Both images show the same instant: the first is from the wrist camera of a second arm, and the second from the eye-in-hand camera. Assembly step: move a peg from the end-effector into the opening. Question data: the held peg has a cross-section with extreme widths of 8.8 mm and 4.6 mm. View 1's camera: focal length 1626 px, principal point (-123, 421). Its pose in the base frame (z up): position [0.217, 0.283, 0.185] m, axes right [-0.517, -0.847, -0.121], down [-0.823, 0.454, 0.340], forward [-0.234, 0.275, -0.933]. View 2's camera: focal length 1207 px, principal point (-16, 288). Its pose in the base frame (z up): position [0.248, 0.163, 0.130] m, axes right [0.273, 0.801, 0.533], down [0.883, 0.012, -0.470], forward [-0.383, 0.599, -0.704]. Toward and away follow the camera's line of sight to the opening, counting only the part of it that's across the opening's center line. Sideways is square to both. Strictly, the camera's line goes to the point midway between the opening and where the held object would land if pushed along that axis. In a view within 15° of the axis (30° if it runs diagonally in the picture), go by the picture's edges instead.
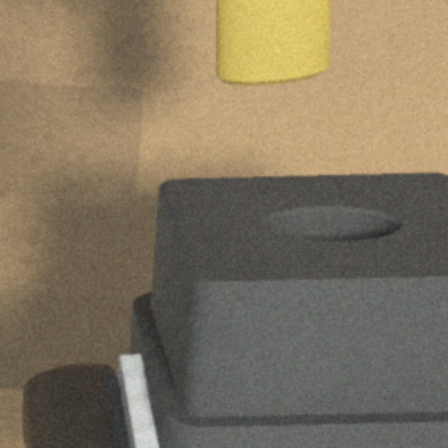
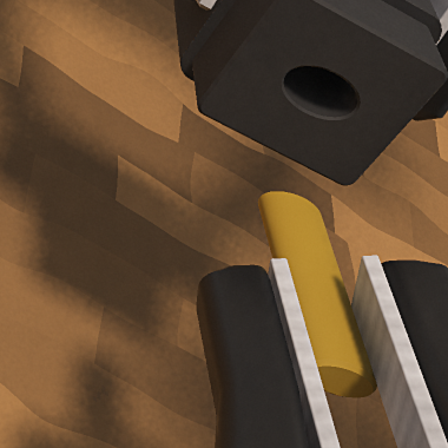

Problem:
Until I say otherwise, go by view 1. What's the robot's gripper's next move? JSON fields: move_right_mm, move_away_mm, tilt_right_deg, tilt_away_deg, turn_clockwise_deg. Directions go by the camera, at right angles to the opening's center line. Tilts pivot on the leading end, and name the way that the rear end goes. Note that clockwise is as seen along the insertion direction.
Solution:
{"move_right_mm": 5.7, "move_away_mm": -10.5, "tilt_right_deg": 4, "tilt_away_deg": 1, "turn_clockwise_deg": 0}
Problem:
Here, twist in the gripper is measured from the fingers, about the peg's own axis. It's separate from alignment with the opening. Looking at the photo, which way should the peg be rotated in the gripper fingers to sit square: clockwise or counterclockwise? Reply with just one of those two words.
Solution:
counterclockwise
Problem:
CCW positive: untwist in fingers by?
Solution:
+30°
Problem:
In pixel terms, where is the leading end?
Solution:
(272, 76)
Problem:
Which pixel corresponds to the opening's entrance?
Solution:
(331, 223)
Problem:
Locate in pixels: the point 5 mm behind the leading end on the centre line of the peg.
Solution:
(273, 14)
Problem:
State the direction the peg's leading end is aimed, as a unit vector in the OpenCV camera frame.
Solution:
[0.11, 0.85, 0.52]
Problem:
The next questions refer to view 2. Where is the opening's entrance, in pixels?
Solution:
(321, 93)
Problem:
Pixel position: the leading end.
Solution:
(289, 207)
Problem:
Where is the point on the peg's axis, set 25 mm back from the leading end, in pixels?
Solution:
(333, 354)
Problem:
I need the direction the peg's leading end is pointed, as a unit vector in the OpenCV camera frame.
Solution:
[0.00, -0.67, 0.74]
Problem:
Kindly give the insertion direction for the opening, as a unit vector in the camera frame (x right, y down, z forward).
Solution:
[0.07, -0.64, 0.77]
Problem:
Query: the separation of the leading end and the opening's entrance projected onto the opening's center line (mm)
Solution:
7.5 mm
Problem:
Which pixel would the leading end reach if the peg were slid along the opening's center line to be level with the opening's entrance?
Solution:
(281, 172)
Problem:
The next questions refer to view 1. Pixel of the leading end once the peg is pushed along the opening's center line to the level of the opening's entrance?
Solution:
(262, 164)
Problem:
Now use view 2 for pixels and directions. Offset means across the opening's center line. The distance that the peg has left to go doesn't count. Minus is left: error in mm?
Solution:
-6.6 mm
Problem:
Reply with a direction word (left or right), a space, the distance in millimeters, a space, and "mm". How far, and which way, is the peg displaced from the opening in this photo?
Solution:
left 6.6 mm
